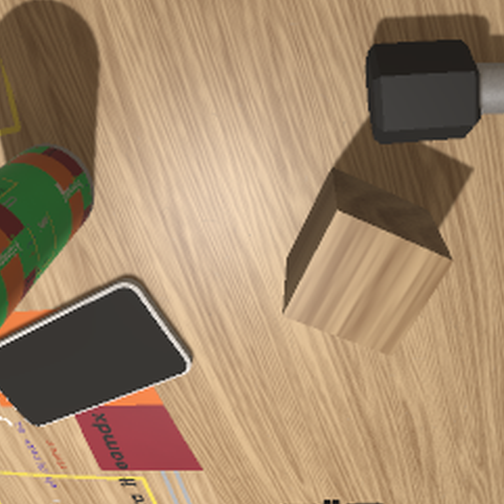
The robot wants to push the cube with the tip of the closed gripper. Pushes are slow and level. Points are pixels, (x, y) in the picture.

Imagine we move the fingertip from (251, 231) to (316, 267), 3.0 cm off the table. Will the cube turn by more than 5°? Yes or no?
Yes
